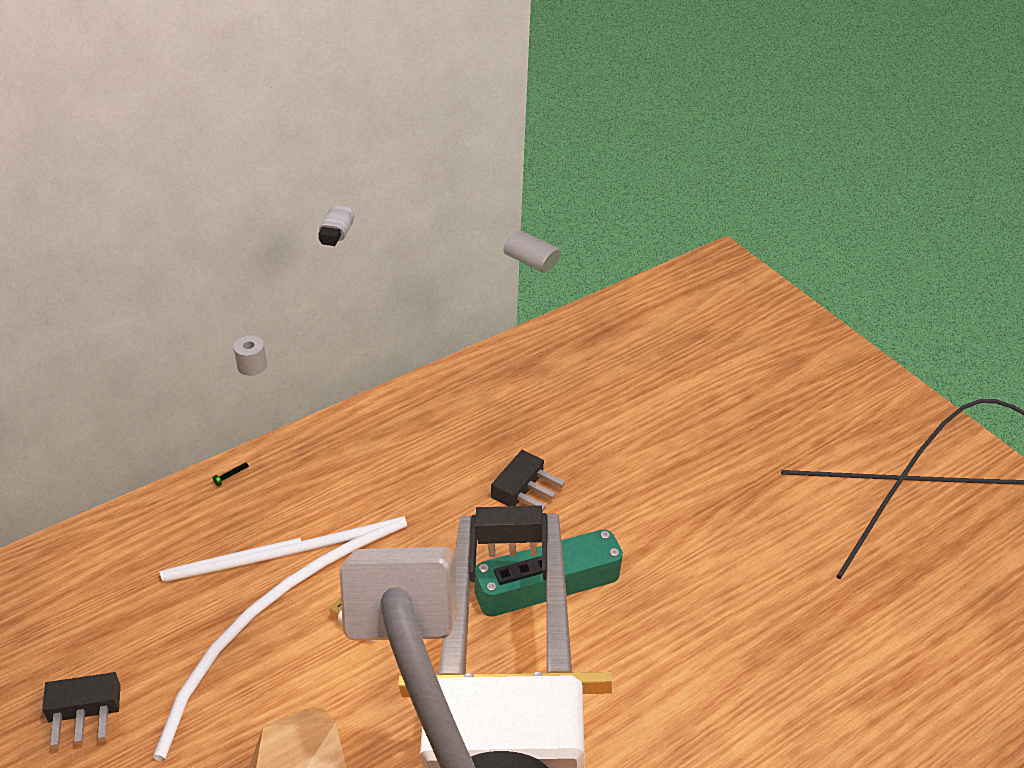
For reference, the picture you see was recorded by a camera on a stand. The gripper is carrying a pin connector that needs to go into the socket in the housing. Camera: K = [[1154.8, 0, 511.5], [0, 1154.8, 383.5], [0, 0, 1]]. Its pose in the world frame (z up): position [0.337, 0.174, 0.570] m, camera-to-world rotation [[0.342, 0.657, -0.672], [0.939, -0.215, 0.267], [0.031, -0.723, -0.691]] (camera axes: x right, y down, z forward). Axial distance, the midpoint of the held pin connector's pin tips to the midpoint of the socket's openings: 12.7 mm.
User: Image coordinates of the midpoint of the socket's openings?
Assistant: (524, 567)
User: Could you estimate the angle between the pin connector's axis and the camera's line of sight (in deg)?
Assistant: 36°
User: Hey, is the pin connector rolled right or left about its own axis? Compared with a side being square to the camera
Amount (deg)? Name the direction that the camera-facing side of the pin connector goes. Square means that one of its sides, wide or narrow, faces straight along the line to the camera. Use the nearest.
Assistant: left, 7°
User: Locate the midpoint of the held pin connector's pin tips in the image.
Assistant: (513, 553)
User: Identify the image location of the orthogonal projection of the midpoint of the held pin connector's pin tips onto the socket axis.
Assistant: (525, 554)
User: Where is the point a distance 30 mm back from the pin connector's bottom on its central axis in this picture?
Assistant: (509, 522)
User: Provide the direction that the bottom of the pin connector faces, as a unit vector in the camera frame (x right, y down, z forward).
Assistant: [0.07, 0.70, 0.71]
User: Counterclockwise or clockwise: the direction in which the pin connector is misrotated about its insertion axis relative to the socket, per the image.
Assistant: clockwise
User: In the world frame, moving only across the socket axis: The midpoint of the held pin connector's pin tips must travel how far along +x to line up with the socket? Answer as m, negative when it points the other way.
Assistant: +0.0025
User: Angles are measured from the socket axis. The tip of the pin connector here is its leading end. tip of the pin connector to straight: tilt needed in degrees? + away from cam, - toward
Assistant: -2°
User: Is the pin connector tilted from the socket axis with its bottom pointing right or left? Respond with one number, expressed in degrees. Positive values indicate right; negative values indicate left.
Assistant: +6
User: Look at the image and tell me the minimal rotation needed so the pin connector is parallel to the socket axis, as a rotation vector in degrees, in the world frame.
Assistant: [-6, 0, 0]
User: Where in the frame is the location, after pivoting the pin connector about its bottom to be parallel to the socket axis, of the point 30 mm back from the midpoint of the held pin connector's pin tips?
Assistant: (514, 520)
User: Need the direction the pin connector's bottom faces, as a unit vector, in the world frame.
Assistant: [0.00, 0.11, -0.99]
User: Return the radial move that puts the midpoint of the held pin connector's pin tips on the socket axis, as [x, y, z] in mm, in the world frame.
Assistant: [2.5, 6.7, 0.0]
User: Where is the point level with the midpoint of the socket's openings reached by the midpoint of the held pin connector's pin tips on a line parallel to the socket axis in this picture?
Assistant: (512, 567)
